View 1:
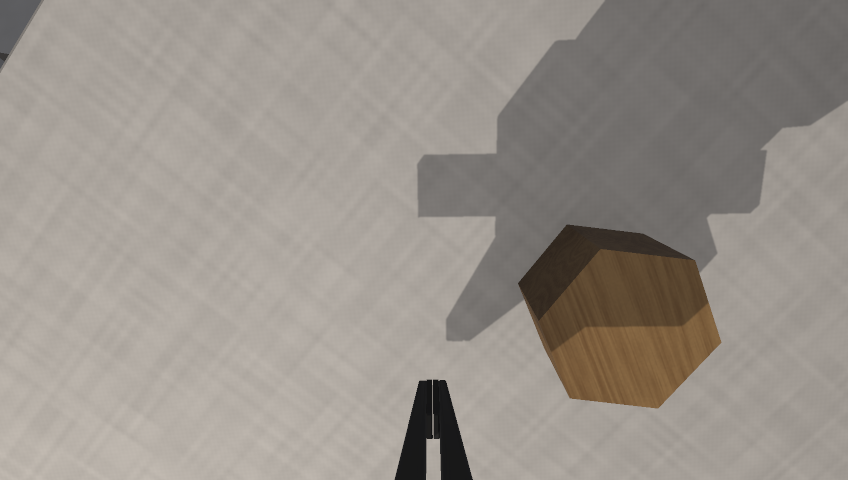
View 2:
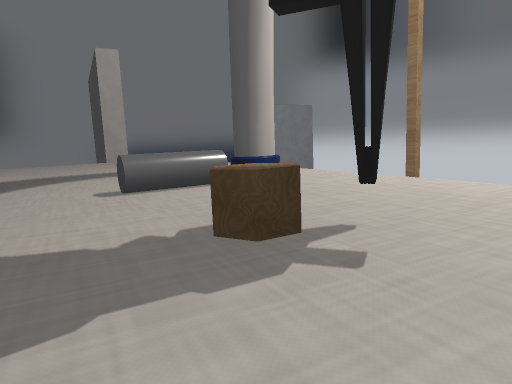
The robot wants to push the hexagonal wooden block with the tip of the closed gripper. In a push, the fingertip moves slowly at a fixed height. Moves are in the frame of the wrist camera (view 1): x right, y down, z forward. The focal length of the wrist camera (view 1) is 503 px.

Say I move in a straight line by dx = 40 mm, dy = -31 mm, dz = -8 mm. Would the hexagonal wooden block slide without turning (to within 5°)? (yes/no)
no
